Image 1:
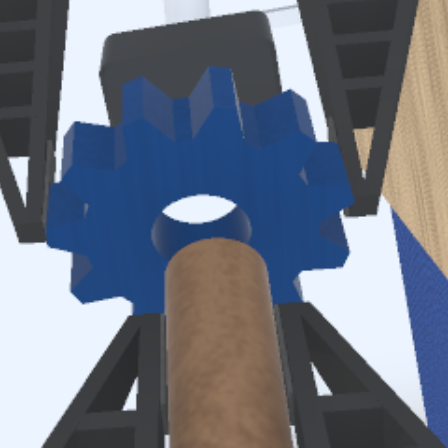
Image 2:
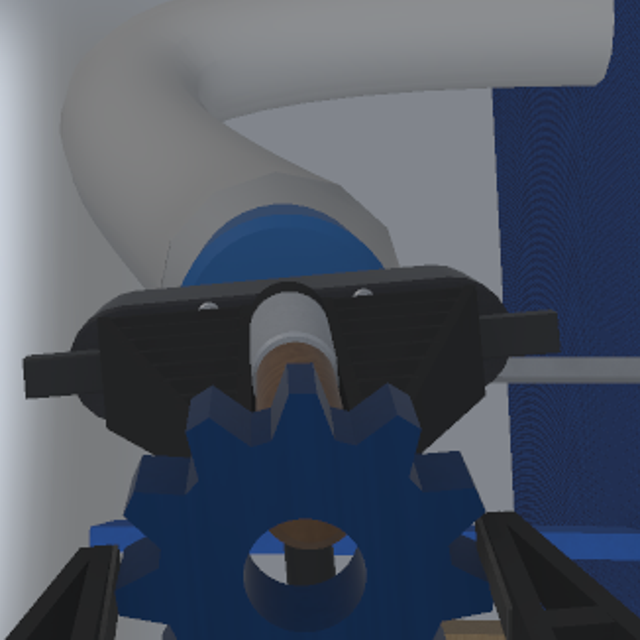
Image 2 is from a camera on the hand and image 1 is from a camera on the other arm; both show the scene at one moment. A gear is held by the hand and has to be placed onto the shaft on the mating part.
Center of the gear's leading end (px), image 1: (201, 233)
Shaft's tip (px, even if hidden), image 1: (215, 266)
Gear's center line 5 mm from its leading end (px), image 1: (199, 208)
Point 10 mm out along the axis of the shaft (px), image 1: (210, 216)
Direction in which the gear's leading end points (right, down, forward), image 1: [0.03, 0.50, -0.87]
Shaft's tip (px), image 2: (310, 507)
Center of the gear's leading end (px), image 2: (301, 533)
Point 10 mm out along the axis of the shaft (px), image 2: (315, 545)
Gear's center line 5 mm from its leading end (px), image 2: (303, 554)
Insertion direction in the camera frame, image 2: [0.00, -0.14, 0.99]
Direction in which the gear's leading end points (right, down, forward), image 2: [0.01, -0.17, 0.99]
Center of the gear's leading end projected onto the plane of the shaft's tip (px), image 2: (299, 507)
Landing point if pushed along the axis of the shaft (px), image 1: (204, 267)
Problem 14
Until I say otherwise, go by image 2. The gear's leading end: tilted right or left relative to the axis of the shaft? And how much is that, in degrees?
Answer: 1° right
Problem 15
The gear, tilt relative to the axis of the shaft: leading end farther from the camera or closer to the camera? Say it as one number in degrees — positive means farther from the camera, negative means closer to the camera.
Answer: -2
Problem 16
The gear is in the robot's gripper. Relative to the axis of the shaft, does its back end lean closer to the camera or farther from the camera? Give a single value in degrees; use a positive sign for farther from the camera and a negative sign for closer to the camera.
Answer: 2
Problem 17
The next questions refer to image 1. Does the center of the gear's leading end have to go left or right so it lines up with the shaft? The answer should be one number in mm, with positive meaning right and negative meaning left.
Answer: 1.5
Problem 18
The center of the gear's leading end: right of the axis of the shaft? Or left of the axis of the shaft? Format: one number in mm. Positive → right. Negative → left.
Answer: -1.5
